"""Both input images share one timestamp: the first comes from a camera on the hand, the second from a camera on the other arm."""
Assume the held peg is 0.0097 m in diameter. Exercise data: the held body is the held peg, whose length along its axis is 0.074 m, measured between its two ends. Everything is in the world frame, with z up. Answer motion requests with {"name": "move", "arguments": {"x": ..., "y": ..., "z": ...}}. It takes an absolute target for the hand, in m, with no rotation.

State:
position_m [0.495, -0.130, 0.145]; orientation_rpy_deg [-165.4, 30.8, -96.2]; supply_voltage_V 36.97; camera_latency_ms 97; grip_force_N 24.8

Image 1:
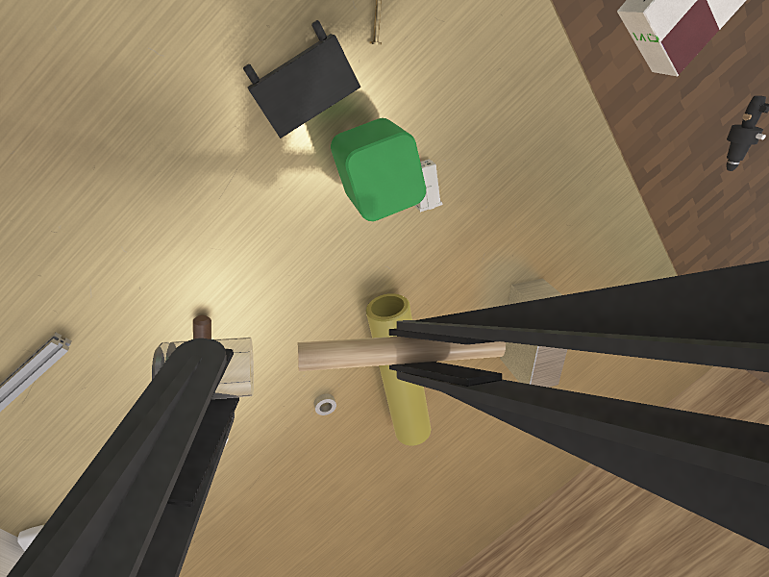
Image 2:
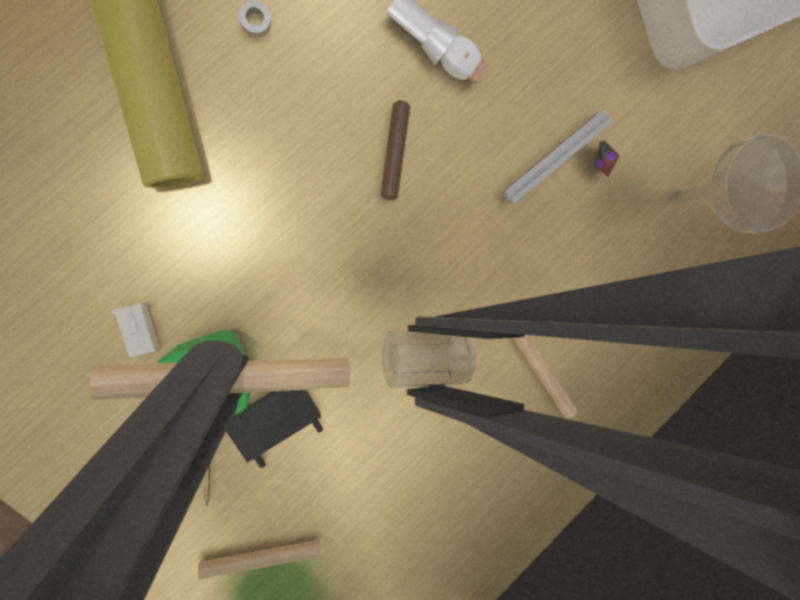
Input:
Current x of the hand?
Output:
0.495

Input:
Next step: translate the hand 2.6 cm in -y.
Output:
{"name": "move", "arguments": {"x": 0.495, "y": -0.156, "z": 0.145}}
